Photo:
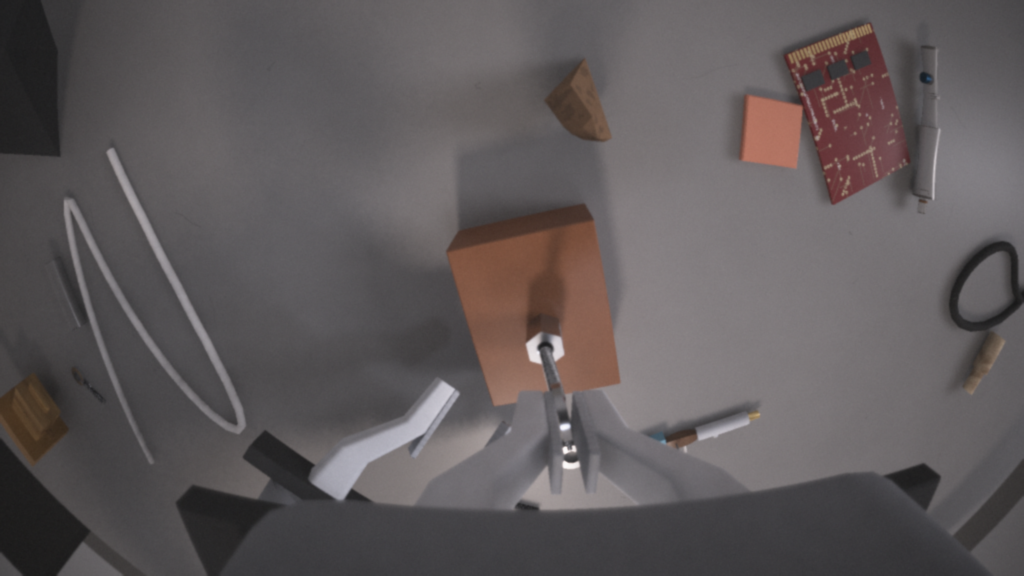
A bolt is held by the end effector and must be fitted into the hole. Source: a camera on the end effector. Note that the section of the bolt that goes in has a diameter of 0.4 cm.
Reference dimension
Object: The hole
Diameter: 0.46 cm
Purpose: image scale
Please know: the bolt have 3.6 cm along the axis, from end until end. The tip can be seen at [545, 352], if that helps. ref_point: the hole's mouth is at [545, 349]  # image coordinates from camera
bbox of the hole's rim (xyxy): [537, 342, 552, 355]
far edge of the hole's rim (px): [545, 355]
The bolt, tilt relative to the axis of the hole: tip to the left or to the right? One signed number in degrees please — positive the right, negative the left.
-7
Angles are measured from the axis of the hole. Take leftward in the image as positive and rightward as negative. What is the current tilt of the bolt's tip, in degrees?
7°
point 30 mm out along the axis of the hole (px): [547, 408]
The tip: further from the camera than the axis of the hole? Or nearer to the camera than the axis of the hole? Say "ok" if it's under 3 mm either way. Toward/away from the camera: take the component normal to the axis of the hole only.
ok
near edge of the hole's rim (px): [545, 342]
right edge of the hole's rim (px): [552, 348]
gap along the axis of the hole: 2.3 mm
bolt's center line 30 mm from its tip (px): [562, 414]
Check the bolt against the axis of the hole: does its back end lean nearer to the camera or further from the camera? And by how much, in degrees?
further, 1°
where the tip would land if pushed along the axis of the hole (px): [545, 348]
